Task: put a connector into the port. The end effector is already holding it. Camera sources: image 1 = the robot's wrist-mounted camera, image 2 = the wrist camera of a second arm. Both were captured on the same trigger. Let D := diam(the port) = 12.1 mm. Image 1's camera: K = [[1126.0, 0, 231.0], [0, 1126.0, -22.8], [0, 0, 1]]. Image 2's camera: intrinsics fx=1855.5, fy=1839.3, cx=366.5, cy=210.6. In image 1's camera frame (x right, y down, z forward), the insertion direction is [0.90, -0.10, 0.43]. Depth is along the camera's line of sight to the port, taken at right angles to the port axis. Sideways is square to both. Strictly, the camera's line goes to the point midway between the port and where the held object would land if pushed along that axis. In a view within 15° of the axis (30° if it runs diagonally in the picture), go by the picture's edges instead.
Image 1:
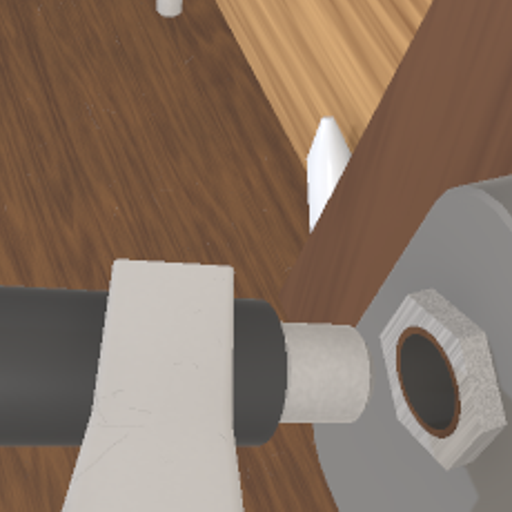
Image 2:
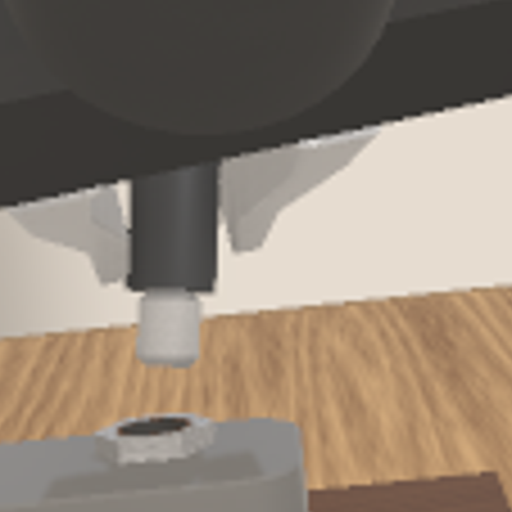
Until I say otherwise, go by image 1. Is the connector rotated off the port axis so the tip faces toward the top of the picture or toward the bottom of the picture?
Down
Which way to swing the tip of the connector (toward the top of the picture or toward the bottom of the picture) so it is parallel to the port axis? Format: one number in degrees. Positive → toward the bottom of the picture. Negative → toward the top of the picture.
-14
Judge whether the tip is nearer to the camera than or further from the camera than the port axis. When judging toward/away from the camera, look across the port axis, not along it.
Nearer
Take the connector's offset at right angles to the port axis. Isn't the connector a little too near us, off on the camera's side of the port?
Yes
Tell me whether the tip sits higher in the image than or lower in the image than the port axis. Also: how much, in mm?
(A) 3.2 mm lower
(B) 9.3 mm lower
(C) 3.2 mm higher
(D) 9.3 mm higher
C
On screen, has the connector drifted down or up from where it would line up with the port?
Up
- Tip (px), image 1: [358, 373]
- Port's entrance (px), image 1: [426, 381]
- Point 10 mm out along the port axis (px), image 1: [361, 401]
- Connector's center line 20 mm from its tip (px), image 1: [210, 369]
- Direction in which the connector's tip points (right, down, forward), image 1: [0.92, 0.15, 0.37]
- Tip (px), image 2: [167, 366]
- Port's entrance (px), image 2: [153, 426]
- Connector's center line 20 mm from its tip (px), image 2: [172, 259]
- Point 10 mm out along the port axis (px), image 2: [147, 373]
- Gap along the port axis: 10.6 mm
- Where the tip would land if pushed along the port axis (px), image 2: [173, 422]
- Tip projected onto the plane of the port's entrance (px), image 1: [428, 353]
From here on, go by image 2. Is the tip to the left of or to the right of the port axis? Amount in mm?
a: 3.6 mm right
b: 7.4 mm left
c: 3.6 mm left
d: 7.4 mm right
a
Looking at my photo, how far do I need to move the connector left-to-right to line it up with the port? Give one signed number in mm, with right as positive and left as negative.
-3.6 mm
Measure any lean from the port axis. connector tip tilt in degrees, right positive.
-9
